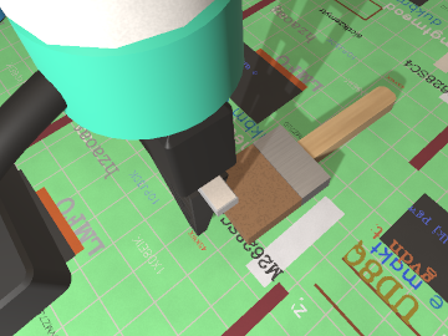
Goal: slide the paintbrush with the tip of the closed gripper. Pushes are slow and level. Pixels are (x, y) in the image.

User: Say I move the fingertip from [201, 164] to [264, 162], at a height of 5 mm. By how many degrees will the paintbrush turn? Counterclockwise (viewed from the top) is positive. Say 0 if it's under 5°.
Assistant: 11
